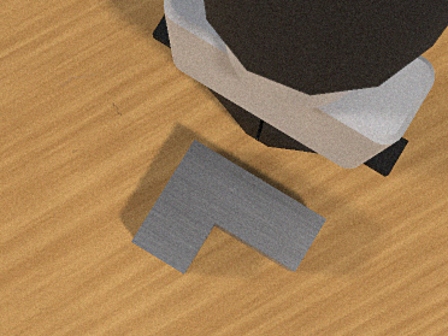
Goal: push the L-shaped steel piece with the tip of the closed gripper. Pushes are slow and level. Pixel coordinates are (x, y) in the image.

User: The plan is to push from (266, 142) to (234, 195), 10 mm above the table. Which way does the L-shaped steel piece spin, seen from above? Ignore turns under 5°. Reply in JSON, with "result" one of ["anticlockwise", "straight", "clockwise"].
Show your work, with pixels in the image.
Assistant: In the image, it goes mostly down.
The center of mass is at (224, 214).
The push's line passes through the center of mass.
Pushing down, through the center of mass, slides it with almost no turn.
Answer: {"result": "straight"}
